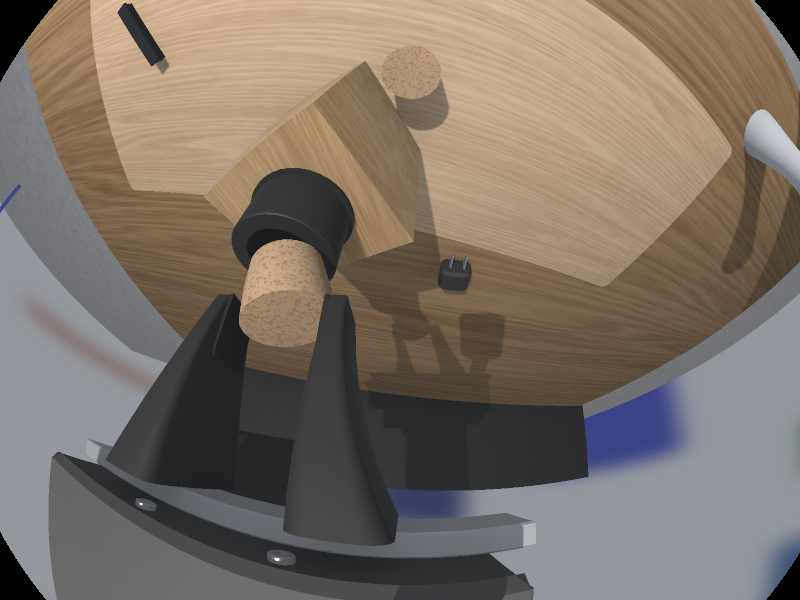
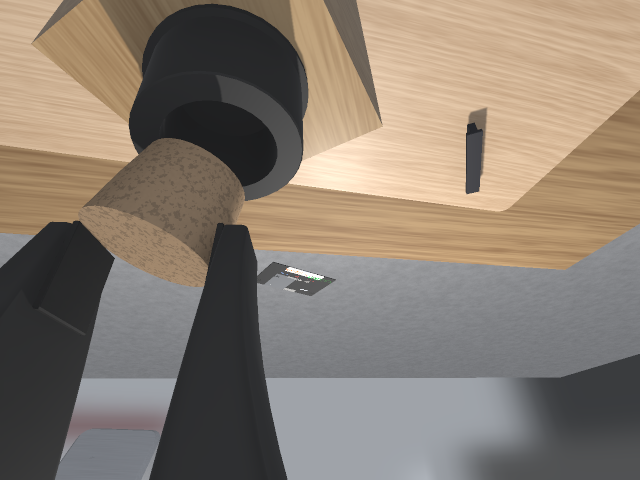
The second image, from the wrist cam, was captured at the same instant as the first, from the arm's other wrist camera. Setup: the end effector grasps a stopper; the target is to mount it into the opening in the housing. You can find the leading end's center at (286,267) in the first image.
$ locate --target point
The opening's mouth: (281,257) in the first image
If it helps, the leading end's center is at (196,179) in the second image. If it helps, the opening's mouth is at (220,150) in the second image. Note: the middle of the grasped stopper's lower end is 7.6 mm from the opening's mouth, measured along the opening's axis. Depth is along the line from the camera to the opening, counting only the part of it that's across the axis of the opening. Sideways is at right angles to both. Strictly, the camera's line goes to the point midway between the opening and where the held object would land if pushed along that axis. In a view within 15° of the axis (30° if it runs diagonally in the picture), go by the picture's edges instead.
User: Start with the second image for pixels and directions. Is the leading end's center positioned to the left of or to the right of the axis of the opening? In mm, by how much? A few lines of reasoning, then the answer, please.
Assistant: Leading end at (196,179), opening at (220,150)
Gap along the axis ≈ 7.6 mm
Pushed straight in, it lands at (200,158)
Its miss has a component of 17.6 px to the left
Scale that way ≈ 3.94 px/mm
Offset = 17.6 / 3.94 = 4.5 mm
Answer: left, 4.5 mm

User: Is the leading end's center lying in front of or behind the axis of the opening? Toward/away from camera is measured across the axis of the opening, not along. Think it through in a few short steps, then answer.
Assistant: The second image: leading end at (196,179), opening at (220,150)
The first image: leading end at (286,267), opening at (281,257)
Let g be the gap along the axis, d the offset away from the second image's camera, and s the offset to the right in the second image
s ≈ -4.5 mm
In the second image it looks 8.6 mm out along the axis: 0.7 g + 0.72 d + 0.02 s = 8.6
In the first image it looks 2.6 mm out along the axis: 0.8 g - 0.58 d + 0.14 s = 2.6
Solving: g = 7.5 mm, d = 4.8 mm
Answer: behind

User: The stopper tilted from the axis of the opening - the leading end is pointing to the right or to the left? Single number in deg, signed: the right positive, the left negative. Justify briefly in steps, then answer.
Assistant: Leading end at (196,179)
20 mm back along its center line: (155,241)
If it were straight, that would be at (184,244)
The difference has a component of 29.7 px to the left
At about 4.68 px/mm, that's 29.7 / 4.68 = 6.3 mm
Its tail end leans asin(6.3 / 20) = 18° that way, so its leading end points to the right
Answer: 18
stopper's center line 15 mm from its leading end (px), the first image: (287,301)
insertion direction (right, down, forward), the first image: [0.07, -0.84, 0.54]
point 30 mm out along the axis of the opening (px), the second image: (205,245)
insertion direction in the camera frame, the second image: [-0.04, -0.84, 0.54]
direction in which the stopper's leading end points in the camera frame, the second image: [0.30, -0.80, 0.52]
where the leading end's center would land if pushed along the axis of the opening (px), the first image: (292,252)

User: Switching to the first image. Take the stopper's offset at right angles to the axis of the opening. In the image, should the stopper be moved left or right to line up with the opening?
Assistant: Left
